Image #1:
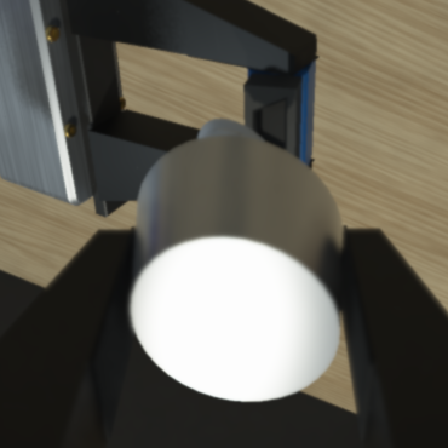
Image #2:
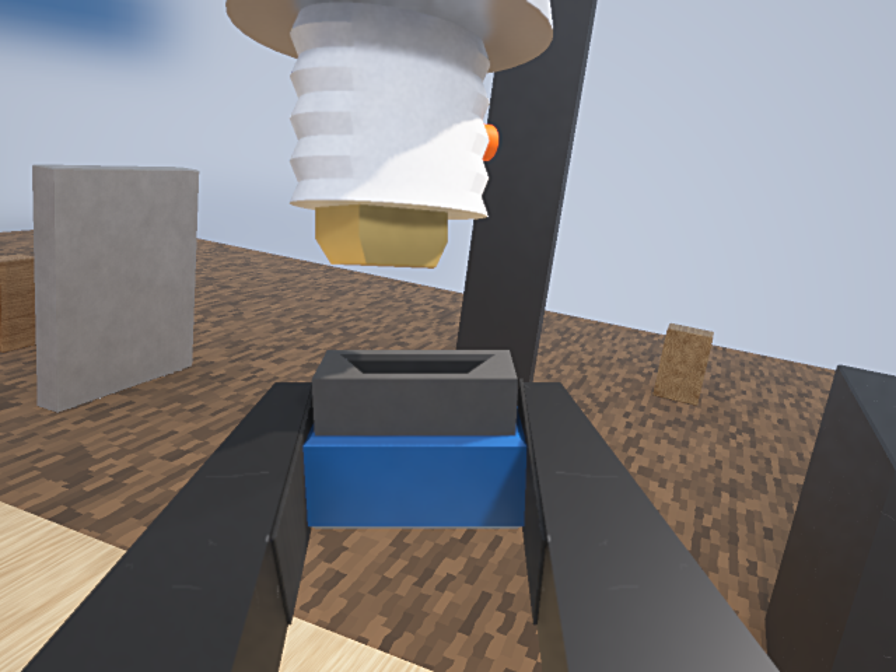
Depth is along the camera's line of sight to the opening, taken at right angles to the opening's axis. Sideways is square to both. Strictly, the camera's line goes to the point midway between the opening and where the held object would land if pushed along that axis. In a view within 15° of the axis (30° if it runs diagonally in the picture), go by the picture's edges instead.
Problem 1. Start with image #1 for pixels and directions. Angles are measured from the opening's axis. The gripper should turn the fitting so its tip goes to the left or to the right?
So the tip goes to the right.
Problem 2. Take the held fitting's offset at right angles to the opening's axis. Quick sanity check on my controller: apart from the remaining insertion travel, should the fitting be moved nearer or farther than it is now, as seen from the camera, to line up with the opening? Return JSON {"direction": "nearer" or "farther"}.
{"direction": "farther"}
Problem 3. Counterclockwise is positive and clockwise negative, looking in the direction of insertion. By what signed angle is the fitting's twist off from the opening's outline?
+32°
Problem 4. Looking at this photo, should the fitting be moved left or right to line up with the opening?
It should be moved right.
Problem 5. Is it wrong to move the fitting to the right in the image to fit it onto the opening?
No
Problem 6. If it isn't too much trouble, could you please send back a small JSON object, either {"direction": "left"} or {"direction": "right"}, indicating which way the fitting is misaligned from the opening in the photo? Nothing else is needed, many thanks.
{"direction": "left"}
